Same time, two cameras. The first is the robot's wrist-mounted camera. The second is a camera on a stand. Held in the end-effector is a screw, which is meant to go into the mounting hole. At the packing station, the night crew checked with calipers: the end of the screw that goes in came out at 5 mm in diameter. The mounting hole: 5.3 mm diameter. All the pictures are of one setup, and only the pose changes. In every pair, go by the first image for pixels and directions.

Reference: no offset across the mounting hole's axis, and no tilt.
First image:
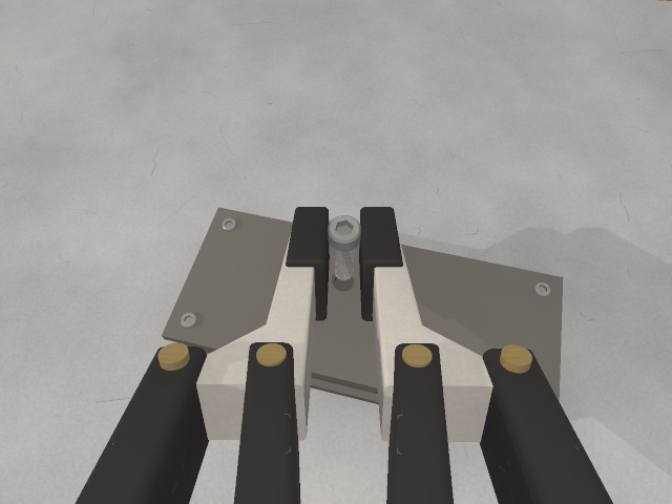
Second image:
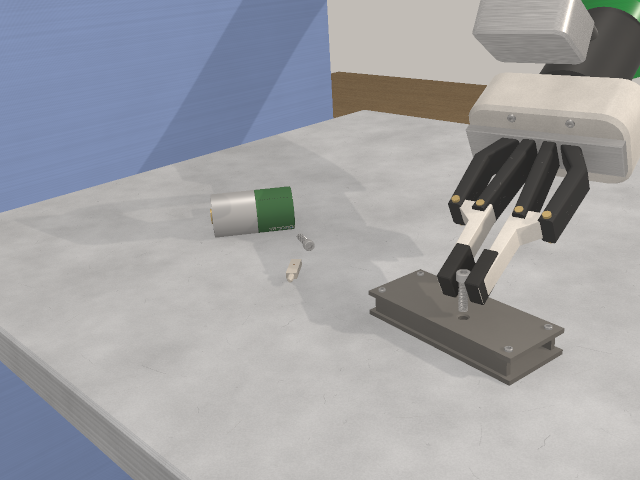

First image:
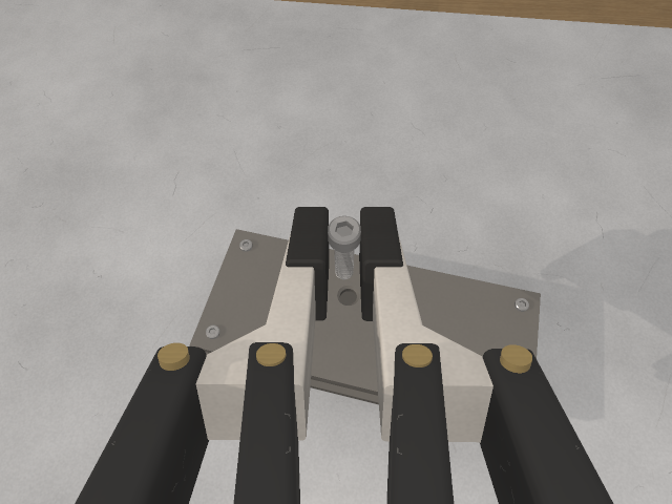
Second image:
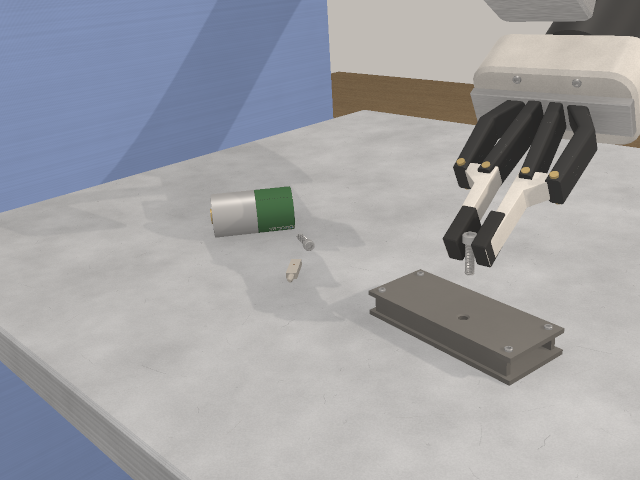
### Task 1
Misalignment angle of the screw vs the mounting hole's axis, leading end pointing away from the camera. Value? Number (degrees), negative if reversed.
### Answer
0
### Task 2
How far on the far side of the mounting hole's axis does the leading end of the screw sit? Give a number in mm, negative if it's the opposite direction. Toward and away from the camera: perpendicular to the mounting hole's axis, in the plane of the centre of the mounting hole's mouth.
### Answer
-3.8

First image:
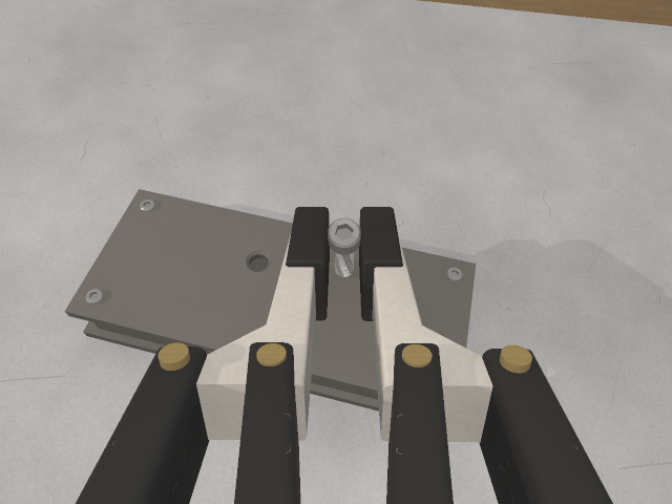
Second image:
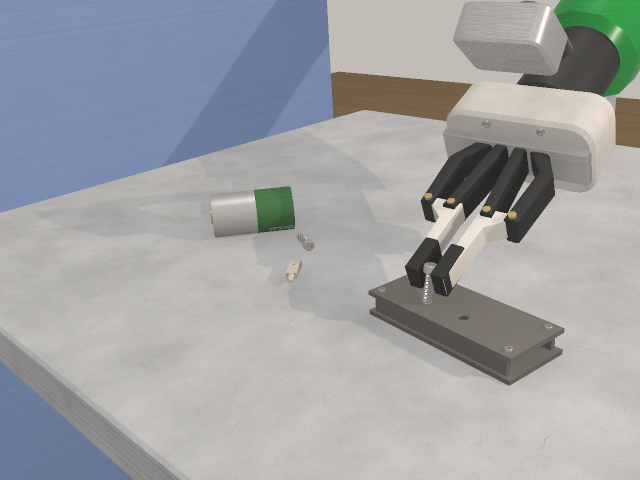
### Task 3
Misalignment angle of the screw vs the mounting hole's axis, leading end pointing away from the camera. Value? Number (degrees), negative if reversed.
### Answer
8
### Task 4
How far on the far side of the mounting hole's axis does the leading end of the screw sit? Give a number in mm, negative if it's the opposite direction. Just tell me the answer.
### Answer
-4.5

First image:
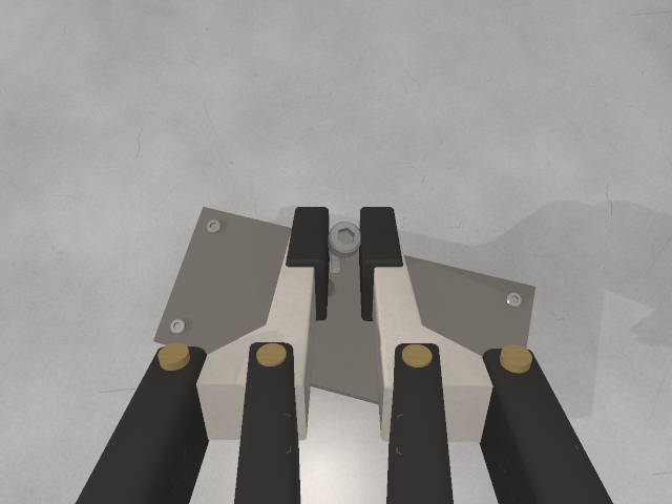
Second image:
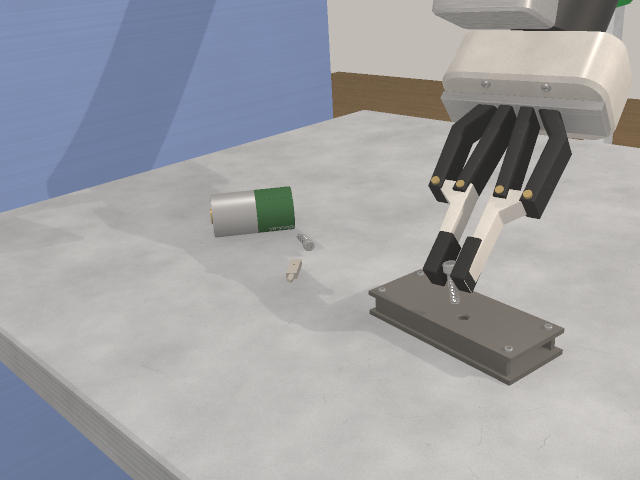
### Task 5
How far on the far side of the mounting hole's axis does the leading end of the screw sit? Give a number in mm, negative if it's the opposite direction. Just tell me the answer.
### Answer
3.1

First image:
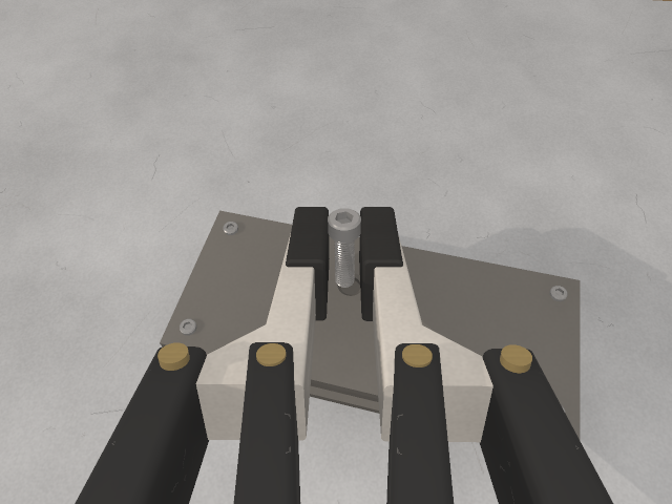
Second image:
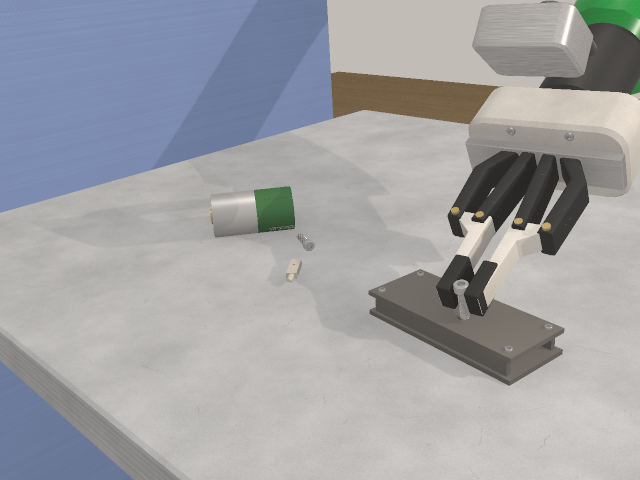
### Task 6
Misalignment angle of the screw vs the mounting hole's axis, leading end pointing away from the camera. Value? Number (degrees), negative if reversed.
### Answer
-13
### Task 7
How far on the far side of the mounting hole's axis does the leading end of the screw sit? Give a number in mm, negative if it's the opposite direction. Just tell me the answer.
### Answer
0.6
